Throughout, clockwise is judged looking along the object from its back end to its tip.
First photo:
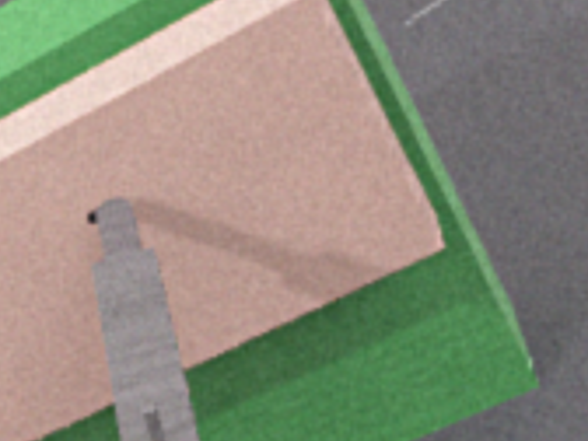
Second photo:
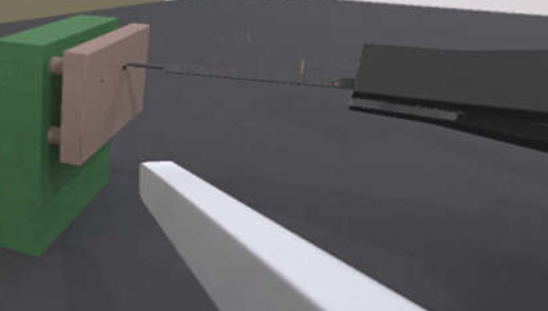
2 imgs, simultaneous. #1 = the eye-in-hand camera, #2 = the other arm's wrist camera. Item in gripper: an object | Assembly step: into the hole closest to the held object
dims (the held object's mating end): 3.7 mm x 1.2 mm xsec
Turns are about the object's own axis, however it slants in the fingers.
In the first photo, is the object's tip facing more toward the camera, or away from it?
Away
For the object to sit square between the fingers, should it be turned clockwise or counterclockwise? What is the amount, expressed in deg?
13 degrees clockwise
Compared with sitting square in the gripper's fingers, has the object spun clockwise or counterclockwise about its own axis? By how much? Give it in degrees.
13 degrees counterclockwise
